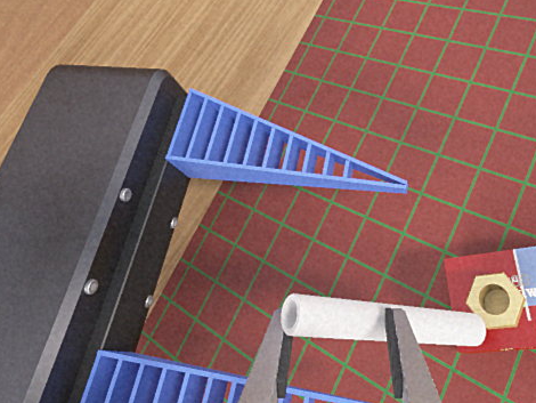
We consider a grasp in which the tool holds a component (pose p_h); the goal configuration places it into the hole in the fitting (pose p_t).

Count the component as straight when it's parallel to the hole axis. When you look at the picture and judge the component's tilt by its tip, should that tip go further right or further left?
The tip should go further left.
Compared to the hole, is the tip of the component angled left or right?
Right.
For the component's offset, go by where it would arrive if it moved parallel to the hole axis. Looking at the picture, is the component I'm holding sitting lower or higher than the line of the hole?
lower
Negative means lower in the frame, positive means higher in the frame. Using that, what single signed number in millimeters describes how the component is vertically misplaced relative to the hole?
-9.4 mm
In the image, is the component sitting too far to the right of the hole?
No
